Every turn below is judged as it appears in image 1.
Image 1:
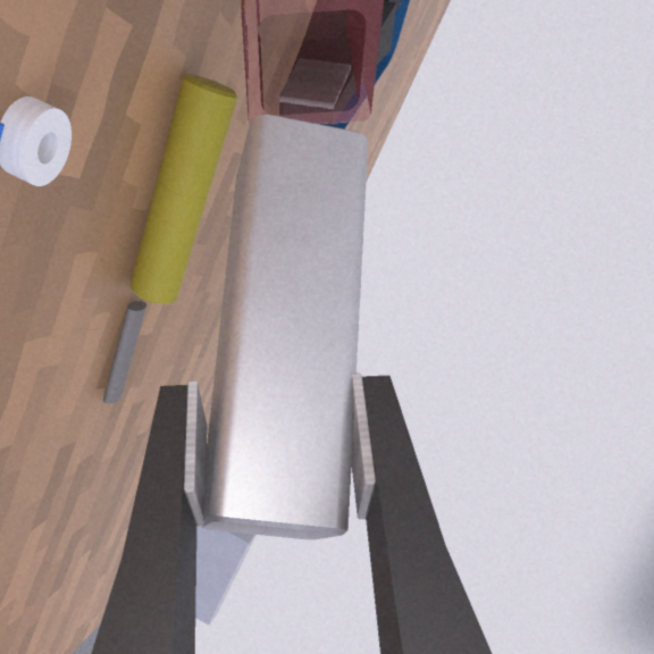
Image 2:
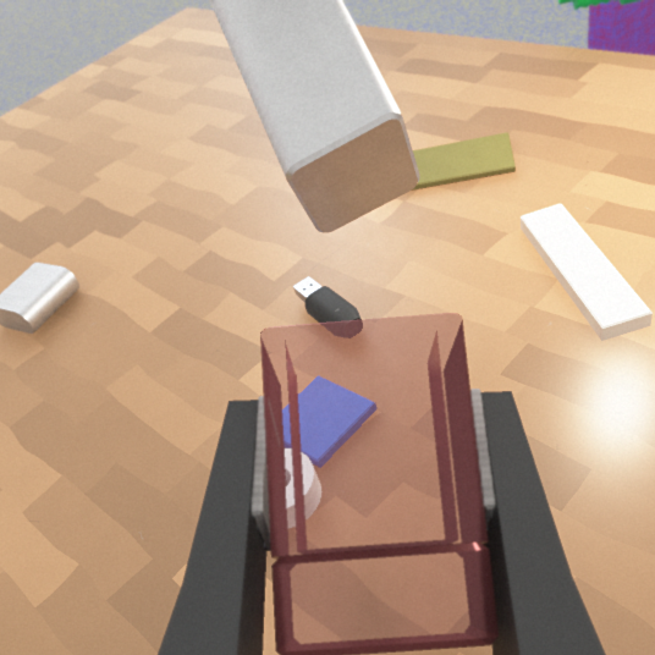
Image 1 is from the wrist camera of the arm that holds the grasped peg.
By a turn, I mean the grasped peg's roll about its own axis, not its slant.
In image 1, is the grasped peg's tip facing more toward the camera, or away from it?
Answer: away
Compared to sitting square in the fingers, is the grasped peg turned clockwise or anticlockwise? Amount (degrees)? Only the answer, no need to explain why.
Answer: clockwise, 13 degrees
